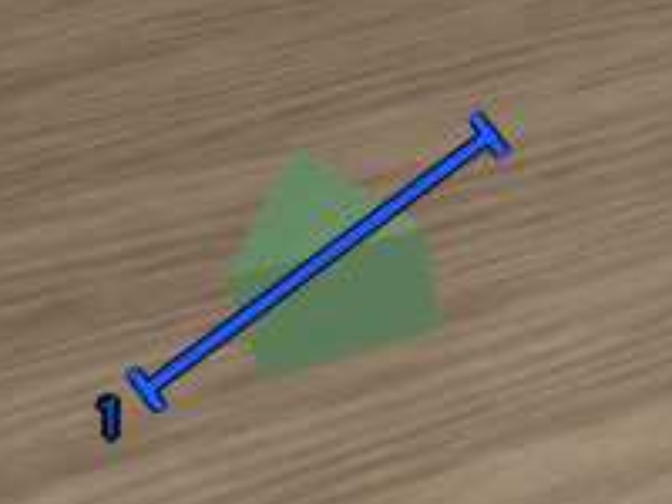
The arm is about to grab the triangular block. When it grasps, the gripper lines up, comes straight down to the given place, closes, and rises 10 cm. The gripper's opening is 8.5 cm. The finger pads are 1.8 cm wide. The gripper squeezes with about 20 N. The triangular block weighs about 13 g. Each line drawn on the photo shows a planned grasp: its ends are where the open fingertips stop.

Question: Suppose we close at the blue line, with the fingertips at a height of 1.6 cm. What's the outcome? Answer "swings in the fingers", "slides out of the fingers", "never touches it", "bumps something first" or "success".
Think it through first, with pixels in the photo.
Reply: Open fingertips: (146, 389) and (489, 135)
Way in: clear.
The fingers overlap it by 1.1 cm from their tips.
Width at the pads: 2.9 cm
Once gripped, the pads press on it head-on.
Weight: about 13 g
Center of mass: (328, 268), 0.3 cm horizontally from the middle of where it's gripped
The pads can hold that.
Answer: success
